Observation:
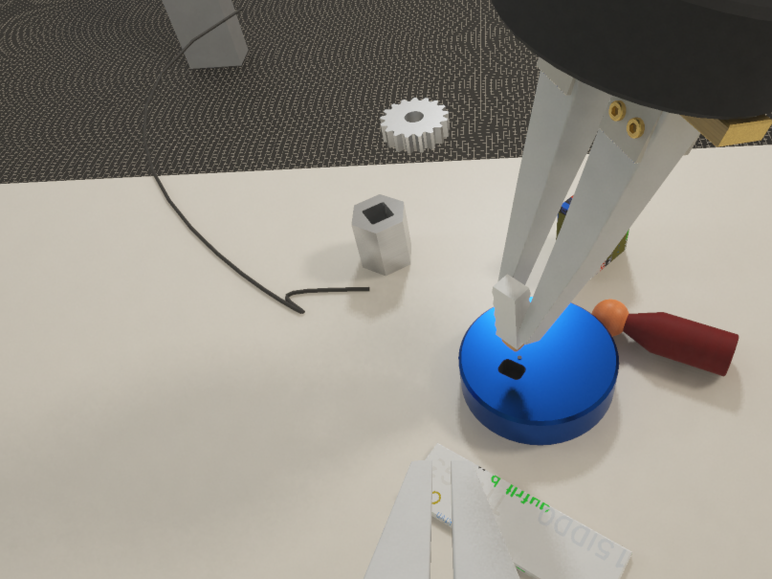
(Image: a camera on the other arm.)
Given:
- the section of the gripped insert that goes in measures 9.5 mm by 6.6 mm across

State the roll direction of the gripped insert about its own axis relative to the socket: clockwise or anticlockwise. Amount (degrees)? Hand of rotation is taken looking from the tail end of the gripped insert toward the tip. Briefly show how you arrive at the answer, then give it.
Across its tip, its midline runs from (508, 341) to (519, 349)
Matched to the socket, that would run from (507, 343) to (520, 348)
So it's rolled about 13° clockwise
Answer: clockwise, 13 degrees
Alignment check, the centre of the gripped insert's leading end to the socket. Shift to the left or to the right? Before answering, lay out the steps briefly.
Tip at (513, 345), socket at (511, 369)
Gap along the axis ≈ 14.0 mm
Pushed straight in, it lands at (514, 364)
Its miss has a component of 2.3 px to the right
Scale that way ≈ 2.3 px/mm
Offset = 2.3 / 2.3 = 1.0 mm
Answer: left
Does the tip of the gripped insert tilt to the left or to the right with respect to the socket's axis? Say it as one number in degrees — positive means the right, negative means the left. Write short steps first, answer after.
Tip at (513, 345)
30 mm back along its center line: (511, 301)
If it were straight, that would be at (513, 299)
The difference has a component of 1.9 px to the left
At about 2.61 px/mm, that's 1.9 / 2.61 = 0.7 mm
Its tail end leans asin(0.7 / 30) = 1° that way, so its tip points to the right
Answer: 1
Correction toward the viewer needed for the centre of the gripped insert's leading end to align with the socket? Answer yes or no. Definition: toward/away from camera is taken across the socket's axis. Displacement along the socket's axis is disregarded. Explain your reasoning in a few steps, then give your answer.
Tip at (513, 345), socket at (511, 369)
Gap along the axis ≈ 14.0 mm
Pushed straight in, it lands at (514, 364)
Its miss has a component of 4.3 px away from the viewer
Scale that way ≈ 1.88 px/mm
Offset = 4.3 / 1.88 = 2.3 mm
Answer: yes
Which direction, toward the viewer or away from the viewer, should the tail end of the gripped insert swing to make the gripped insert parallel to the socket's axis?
away
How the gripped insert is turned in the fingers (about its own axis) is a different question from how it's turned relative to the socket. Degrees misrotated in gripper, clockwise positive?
-18°
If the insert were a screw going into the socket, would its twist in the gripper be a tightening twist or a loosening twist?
It would be a loosening twist of 18 degrees.
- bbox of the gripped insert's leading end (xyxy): [505, 338, 522, 352]
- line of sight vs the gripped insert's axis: 35 degrees
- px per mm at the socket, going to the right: 2.3
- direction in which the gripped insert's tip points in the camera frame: [0.12, 0.61, 0.78]
